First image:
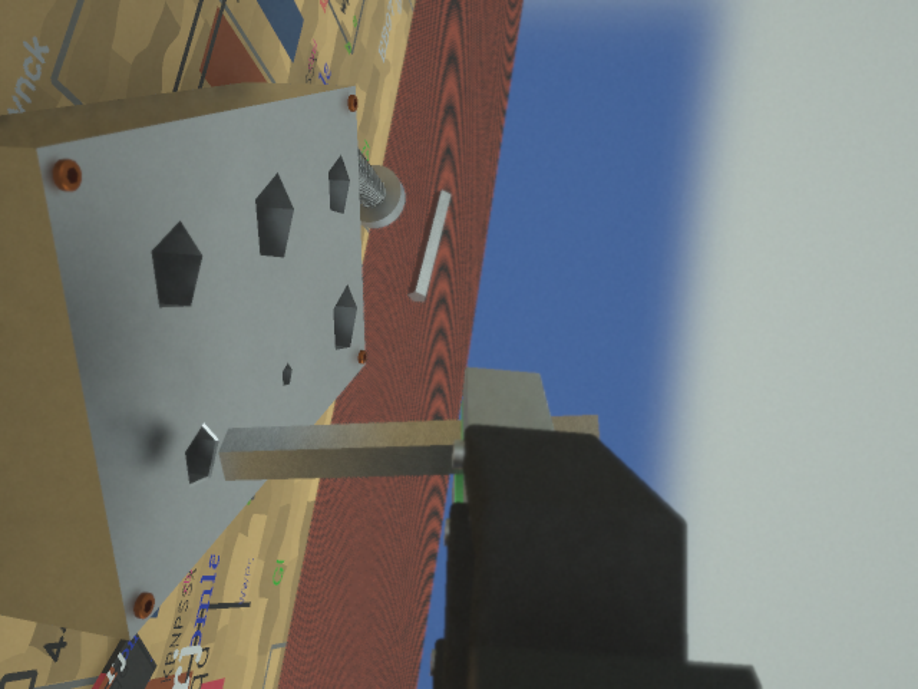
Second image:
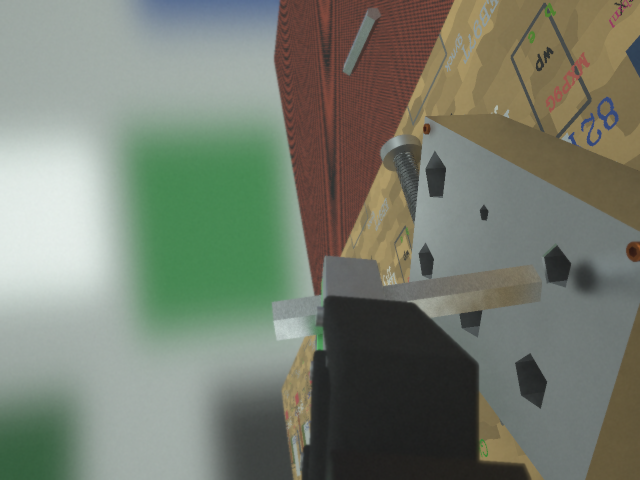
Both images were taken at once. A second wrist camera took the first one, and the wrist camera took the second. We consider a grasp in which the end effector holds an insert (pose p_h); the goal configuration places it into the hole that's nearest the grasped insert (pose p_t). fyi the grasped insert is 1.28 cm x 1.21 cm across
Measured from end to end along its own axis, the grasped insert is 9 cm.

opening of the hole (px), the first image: (202,456)
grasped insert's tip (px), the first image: (230,455)
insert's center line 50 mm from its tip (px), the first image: (429,448)
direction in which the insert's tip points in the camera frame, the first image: [-0.99, 0.05, 0.14]
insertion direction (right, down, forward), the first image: [-0.97, -0.10, 0.20]
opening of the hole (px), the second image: (555,267)
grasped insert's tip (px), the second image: (533,283)
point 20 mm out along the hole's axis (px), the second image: (504,272)
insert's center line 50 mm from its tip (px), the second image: (391,304)
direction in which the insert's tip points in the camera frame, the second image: [0.99, -0.14, 0.06]
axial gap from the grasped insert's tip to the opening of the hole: 10 mm
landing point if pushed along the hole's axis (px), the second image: (559,280)
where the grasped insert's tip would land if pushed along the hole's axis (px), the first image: (193,450)
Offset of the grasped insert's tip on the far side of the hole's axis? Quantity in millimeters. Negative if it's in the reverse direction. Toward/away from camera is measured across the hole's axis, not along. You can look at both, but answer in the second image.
-1
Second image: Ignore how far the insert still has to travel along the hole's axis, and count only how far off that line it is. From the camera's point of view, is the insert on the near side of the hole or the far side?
The near side.
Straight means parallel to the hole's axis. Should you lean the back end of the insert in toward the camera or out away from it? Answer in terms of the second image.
toward
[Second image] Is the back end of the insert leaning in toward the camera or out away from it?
away
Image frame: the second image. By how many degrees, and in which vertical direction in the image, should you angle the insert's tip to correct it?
2° down
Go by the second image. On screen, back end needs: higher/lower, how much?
Higher, 2°
